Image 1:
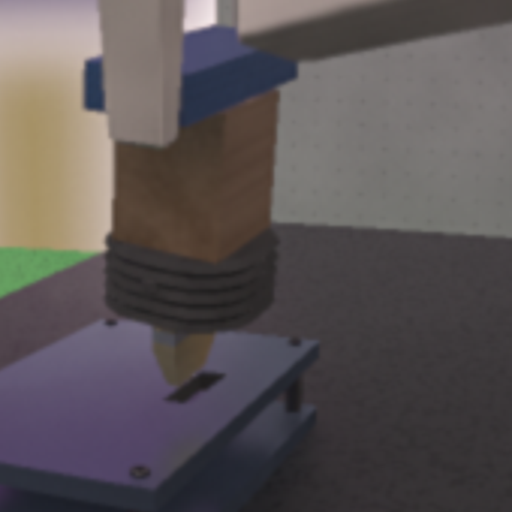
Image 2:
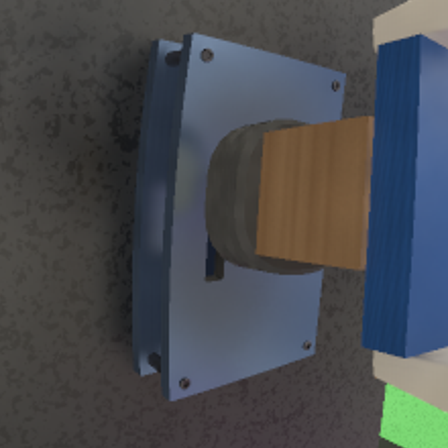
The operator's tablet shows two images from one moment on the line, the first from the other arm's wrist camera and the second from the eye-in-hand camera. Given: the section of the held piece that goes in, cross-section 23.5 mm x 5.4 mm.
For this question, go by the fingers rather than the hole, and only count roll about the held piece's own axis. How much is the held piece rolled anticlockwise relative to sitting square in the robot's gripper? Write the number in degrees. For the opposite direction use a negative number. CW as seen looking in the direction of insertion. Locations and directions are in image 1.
-5
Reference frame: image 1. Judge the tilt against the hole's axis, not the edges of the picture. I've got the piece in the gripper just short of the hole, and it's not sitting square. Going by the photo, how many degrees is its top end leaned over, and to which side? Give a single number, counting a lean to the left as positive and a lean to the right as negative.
-3°
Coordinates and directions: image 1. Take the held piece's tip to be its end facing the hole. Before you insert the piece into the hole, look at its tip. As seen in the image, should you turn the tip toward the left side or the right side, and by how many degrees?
The right side, 3 degrees
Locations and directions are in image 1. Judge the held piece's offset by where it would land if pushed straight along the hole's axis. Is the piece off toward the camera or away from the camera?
toward the camera
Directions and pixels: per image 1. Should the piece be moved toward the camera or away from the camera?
away from the camera
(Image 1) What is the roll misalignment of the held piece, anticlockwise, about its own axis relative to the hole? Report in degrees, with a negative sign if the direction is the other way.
-5
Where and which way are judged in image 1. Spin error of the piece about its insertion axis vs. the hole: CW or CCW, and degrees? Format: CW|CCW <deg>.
CW 5
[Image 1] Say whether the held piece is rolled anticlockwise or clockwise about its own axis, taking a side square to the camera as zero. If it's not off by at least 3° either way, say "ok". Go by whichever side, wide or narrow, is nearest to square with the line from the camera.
Clockwise
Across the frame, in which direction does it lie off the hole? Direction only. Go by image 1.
left
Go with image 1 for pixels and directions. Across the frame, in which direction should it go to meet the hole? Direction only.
right
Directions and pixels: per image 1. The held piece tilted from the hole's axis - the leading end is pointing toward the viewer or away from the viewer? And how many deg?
Away, 11°
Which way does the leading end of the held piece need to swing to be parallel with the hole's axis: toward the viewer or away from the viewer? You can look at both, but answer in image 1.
Toward
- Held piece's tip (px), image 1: (186, 374)
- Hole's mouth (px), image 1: (196, 386)
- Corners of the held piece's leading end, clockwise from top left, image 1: (167, 384), (193, 361), (205, 364), (178, 387)
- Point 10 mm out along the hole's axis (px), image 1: (196, 347)
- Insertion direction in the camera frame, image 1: [0.00, 0.96, 0.27]
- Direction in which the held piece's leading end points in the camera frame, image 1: [-0.04, 0.89, 0.45]
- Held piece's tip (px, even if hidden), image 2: (226, 197)
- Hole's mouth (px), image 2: (216, 241)
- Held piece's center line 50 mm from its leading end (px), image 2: (351, 197)
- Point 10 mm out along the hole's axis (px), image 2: (236, 249)
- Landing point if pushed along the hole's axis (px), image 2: (210, 193)
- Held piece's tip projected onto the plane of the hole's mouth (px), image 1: (186, 407)
